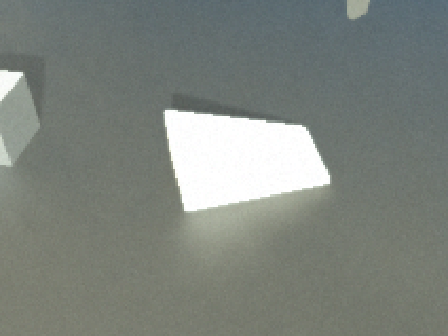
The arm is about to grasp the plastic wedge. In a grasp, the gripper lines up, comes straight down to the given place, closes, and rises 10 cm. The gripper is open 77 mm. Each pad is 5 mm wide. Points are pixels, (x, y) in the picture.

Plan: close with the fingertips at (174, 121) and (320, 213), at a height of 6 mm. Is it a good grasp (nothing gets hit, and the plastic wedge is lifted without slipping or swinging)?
Yes.
